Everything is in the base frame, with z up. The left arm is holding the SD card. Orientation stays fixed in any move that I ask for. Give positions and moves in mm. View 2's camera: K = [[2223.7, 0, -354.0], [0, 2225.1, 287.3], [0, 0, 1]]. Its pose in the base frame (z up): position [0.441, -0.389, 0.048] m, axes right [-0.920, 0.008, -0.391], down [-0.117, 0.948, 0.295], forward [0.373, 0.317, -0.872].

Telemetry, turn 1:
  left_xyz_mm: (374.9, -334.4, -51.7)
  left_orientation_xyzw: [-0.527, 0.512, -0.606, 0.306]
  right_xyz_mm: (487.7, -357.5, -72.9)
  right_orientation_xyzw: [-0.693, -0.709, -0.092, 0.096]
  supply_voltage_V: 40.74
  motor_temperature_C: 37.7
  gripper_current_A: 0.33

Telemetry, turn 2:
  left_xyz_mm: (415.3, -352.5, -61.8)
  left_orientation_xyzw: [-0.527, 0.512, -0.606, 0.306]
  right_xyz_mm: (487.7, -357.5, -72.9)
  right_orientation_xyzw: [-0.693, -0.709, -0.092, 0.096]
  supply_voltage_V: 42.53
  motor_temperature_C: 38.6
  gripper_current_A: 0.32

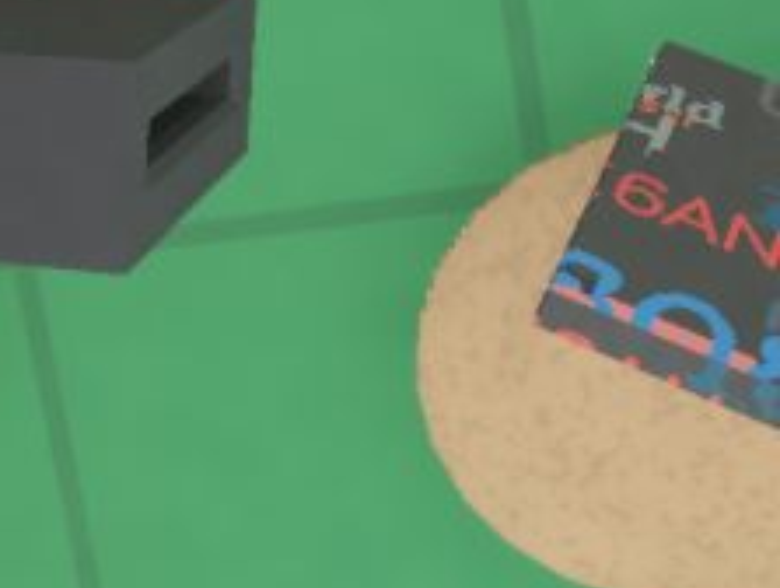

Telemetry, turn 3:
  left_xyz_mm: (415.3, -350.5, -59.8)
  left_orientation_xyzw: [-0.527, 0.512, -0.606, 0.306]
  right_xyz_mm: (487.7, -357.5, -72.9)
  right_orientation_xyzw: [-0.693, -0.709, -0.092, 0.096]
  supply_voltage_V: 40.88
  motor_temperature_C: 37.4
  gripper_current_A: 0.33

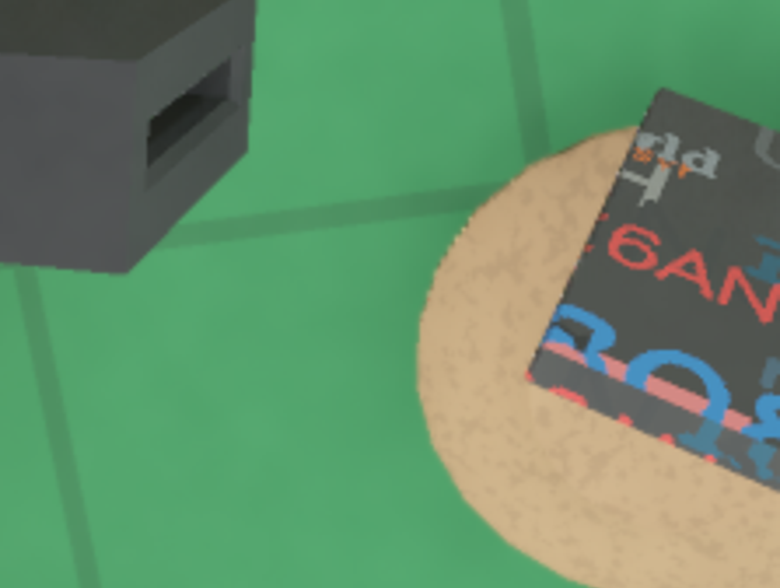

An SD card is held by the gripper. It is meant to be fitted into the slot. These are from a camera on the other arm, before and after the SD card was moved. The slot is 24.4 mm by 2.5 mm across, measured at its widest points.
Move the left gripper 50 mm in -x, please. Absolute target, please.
(365.3, -350.5, -59.8)
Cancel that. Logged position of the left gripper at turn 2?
(415.3, -352.5, -61.8)
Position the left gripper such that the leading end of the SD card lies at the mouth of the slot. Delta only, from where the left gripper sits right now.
(20.2, -1.5, -8.8)
